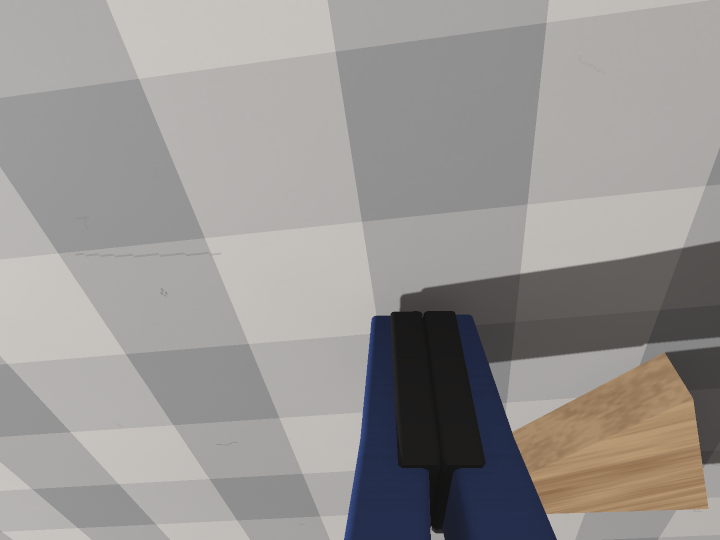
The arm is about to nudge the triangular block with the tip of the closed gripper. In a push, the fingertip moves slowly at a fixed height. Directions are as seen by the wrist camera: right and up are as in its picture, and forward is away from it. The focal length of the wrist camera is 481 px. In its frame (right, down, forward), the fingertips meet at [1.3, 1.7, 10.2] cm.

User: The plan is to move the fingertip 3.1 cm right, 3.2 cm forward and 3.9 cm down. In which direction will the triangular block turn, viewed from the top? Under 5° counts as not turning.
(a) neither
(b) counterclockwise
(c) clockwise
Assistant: b

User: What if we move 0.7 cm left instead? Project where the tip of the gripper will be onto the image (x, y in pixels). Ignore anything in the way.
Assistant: [385, 351]

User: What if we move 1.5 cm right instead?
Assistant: [488, 351]
